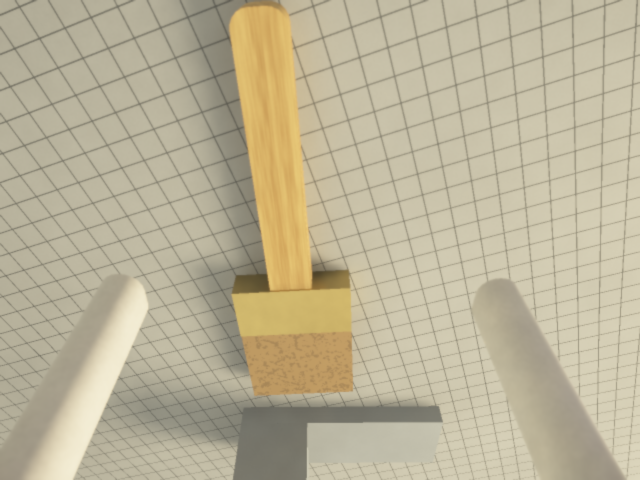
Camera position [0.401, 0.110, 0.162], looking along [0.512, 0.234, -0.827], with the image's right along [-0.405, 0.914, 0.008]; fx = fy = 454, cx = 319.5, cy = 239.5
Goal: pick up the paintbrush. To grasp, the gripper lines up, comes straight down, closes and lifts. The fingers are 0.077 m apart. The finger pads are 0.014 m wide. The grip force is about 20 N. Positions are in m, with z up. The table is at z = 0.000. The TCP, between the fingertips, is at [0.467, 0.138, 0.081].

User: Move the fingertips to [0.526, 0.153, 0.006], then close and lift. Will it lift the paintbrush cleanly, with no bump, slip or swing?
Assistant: Yes.
